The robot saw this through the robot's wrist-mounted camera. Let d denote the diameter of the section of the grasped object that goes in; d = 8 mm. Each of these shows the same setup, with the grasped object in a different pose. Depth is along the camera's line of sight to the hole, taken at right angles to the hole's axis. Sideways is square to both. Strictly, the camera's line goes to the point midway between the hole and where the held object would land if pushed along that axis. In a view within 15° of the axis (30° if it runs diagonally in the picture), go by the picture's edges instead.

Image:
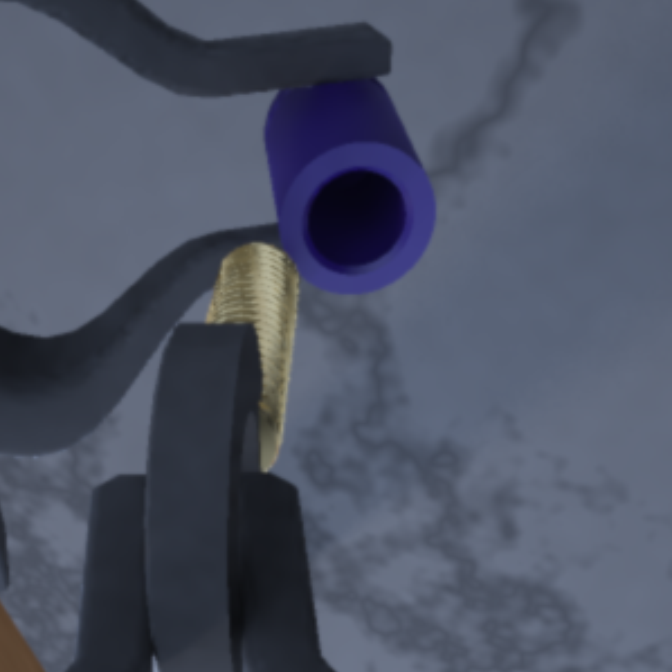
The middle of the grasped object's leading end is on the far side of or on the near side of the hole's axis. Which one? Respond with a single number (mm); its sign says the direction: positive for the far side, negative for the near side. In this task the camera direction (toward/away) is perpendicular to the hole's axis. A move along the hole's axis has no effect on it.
2.9
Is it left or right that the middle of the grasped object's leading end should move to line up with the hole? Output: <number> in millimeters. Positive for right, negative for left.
10.1
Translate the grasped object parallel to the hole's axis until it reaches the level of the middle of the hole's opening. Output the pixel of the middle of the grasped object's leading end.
(258, 277)

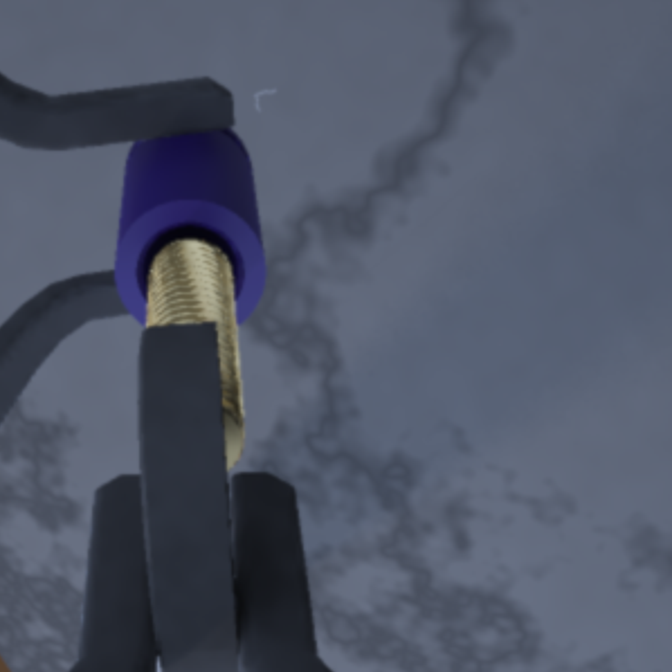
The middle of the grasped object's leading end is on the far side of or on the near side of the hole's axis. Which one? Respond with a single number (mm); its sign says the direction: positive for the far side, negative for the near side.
0.0
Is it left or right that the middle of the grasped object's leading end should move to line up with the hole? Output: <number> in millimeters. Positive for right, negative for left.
0.0
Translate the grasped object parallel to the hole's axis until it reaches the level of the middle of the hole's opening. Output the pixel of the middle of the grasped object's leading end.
(190, 274)

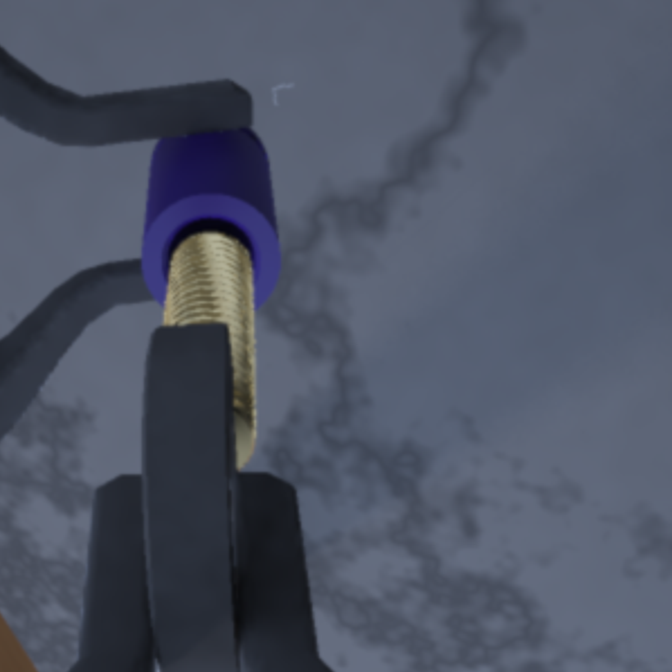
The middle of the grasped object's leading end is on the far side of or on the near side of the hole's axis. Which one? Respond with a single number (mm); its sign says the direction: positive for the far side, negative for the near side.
-3.5
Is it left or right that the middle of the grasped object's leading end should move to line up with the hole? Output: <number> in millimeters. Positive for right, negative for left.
0.0
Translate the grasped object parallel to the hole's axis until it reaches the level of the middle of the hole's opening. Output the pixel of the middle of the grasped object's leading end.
(210, 229)

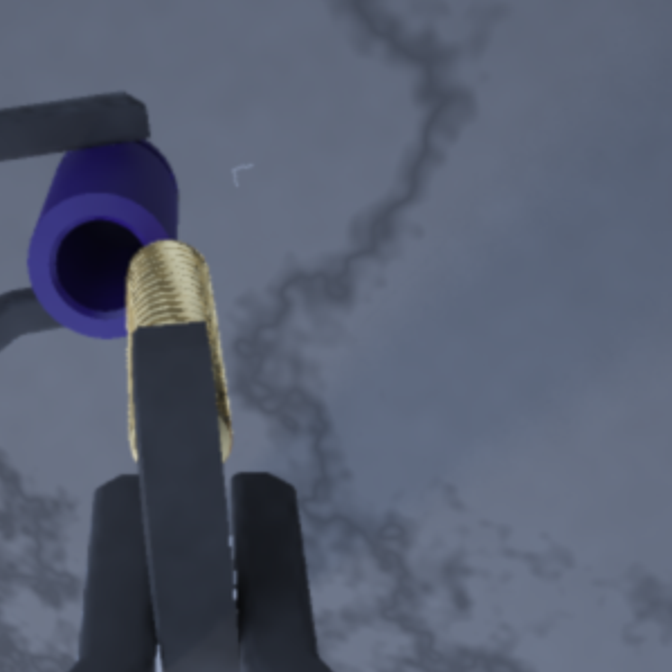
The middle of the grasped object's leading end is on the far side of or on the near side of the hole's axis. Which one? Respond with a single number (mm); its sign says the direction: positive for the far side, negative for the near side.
-1.2
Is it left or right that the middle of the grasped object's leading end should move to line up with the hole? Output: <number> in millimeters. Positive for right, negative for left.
-6.3
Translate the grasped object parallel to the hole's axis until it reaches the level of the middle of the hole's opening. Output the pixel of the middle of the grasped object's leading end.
(168, 266)

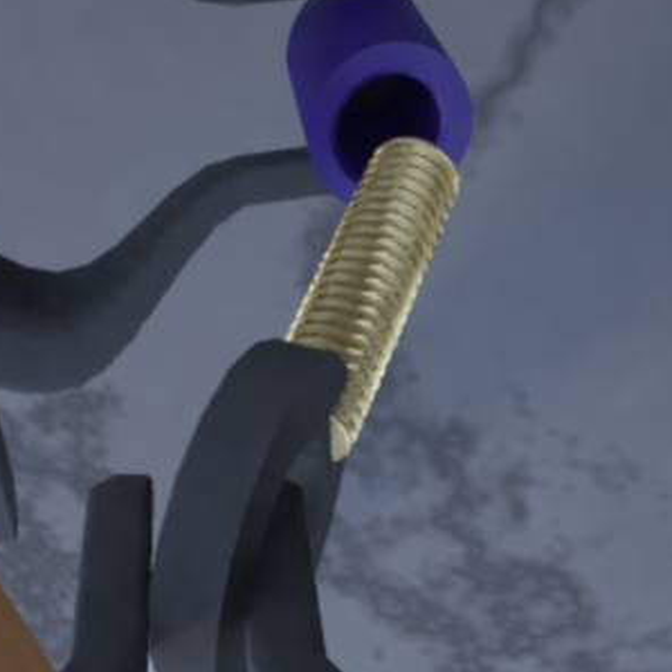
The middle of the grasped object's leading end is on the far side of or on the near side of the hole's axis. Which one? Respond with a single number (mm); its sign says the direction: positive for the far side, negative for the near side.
1.8
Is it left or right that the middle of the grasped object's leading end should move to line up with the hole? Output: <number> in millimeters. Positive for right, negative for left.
-0.5
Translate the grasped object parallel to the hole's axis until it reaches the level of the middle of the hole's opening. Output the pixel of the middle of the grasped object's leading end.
(402, 146)

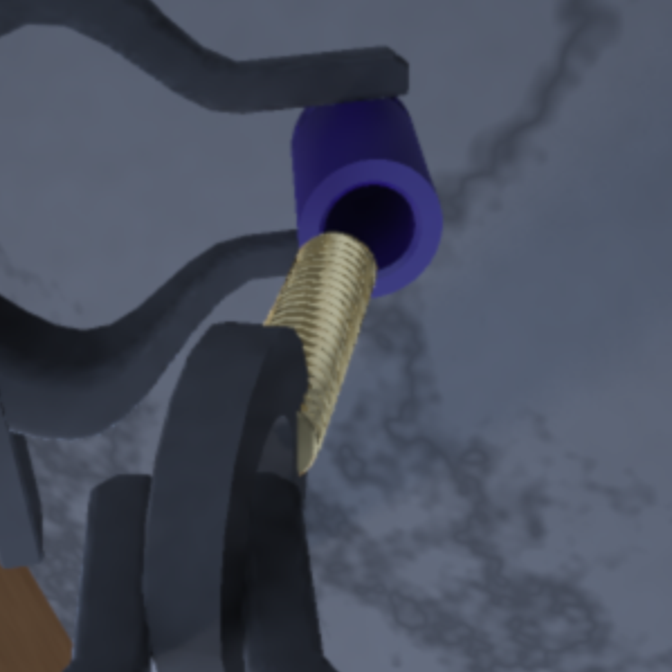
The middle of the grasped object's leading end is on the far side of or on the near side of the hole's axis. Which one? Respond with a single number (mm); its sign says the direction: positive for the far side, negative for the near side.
-1.3
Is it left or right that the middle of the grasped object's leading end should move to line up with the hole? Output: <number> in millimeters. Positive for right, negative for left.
3.9
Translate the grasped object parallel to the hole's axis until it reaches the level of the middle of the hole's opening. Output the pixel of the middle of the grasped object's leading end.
(329, 228)

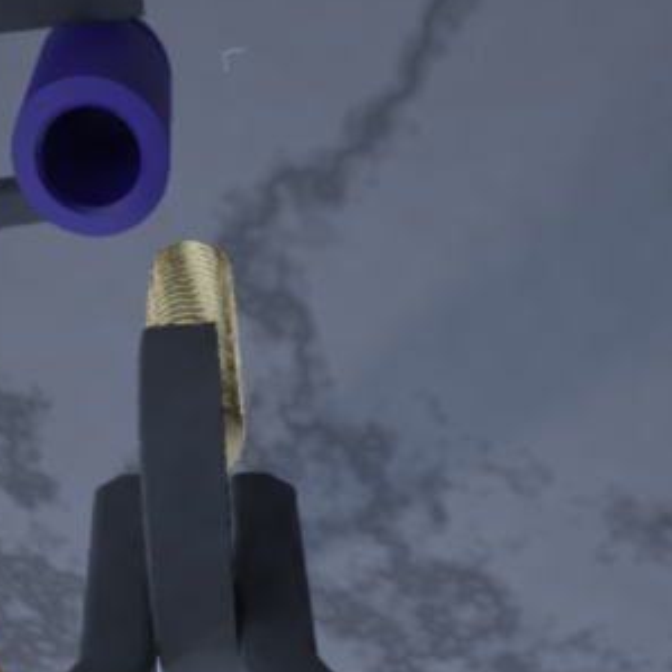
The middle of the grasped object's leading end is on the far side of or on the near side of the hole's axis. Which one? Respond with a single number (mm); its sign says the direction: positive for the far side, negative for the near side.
8.4
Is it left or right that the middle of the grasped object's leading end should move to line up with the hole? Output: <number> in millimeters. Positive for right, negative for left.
-9.9
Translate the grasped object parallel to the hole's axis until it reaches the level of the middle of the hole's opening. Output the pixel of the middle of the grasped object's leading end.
(190, 258)
